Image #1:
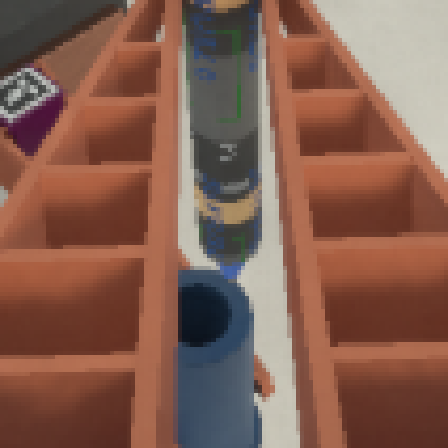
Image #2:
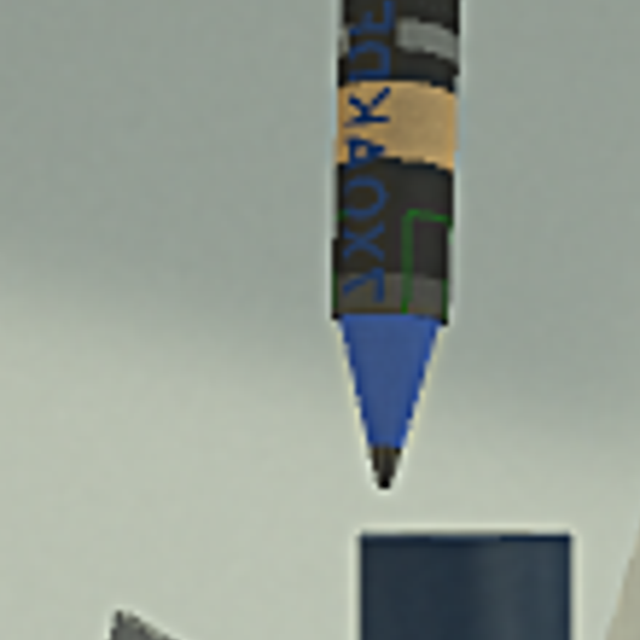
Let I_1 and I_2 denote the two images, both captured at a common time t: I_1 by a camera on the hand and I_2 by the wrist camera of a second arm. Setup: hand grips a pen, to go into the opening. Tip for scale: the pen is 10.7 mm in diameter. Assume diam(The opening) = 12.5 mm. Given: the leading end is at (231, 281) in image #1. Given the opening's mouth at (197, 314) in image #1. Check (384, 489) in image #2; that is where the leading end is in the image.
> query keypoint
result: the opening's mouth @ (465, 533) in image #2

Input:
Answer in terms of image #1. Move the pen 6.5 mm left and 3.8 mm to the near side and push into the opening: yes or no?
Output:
No. Swing the pen's rear end 4° to the far side, pivoting on its leading end. Then make that move, and push it straight in.
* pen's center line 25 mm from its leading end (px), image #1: (228, 205)
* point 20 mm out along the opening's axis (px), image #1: (192, 250)
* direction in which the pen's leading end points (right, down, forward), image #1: [0.03, 0.69, 0.72]
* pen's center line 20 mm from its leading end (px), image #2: (391, 263)
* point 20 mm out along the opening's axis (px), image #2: (465, 307)
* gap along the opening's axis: 4.0 mm
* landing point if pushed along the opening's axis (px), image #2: (384, 533)
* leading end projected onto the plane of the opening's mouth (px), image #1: (232, 293)

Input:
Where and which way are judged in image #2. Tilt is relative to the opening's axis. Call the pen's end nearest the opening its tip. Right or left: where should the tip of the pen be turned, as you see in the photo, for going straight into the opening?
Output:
right

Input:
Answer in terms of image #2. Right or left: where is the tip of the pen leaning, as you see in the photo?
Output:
left
